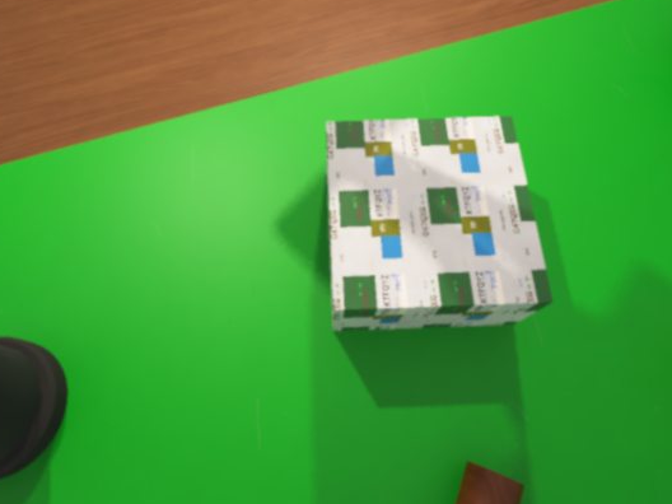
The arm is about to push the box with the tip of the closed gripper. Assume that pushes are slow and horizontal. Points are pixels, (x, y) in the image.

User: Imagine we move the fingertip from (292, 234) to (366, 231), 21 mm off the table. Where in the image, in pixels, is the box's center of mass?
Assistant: (421, 224)

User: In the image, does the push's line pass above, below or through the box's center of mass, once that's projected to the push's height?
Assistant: Through it

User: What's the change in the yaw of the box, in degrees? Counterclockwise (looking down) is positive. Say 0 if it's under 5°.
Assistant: 0
